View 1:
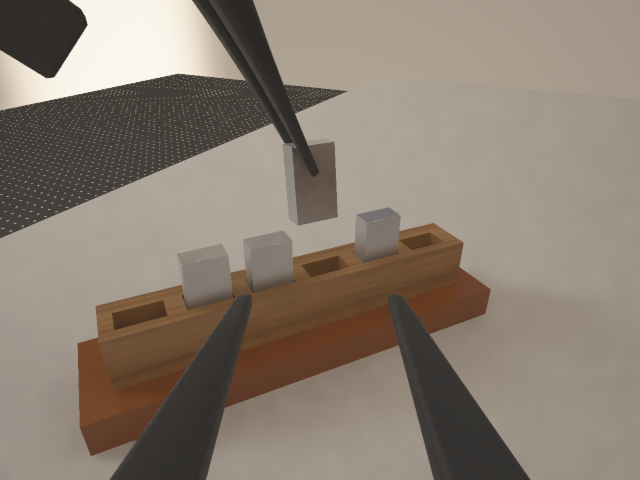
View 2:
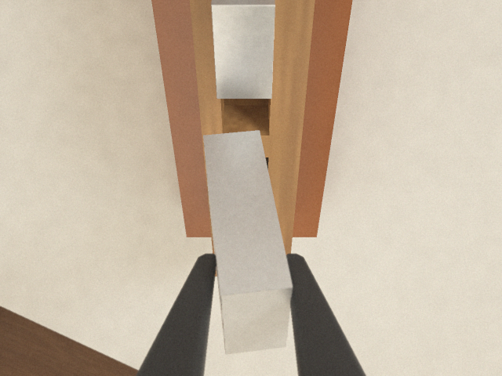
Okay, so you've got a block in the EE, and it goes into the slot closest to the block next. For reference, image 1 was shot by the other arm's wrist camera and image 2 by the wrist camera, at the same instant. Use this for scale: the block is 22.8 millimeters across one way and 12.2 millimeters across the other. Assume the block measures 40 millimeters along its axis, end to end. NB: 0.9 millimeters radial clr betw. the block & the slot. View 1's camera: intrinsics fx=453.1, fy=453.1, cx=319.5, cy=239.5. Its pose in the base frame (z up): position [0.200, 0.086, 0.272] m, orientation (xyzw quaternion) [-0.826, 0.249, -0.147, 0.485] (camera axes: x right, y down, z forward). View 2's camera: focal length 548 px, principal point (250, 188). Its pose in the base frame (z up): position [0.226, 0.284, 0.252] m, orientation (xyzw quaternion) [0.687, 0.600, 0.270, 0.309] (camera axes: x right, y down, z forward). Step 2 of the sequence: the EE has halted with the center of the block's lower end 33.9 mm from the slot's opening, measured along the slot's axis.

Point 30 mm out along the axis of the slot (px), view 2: (244, 181)
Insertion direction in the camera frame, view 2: [0.00, -0.75, 0.66]
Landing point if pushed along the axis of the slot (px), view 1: (313, 271)
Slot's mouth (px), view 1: (325, 265)
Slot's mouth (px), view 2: (245, 103)
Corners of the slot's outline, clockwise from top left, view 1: (301, 265), (338, 255), (350, 266), (311, 277)
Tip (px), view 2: (232, 168)
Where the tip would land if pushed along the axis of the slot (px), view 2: (235, 78)
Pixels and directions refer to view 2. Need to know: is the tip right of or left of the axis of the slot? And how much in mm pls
Left, 3 mm
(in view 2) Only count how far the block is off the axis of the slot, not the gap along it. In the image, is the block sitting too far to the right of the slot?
No
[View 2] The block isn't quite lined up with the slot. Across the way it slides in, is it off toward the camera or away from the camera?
toward
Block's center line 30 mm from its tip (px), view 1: (309, 161)
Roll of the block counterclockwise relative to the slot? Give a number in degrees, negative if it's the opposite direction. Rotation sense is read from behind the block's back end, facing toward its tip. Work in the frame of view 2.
0.0
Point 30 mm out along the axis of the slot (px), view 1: (325, 219)
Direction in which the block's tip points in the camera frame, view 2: [-0.13, -0.74, 0.66]
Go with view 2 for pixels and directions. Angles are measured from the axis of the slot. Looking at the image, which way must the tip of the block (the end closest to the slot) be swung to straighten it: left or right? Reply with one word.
right
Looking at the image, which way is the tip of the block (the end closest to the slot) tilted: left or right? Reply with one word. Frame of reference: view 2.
left
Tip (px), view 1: (313, 218)
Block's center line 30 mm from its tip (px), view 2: (249, 279)
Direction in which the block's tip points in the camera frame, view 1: [0.06, 0.92, 0.38]
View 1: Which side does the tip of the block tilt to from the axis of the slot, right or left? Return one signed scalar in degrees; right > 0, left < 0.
3.2
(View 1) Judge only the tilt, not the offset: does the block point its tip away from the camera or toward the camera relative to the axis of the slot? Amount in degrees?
Toward, 6.8 deg
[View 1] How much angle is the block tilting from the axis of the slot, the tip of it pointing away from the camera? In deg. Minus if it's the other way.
-6.8
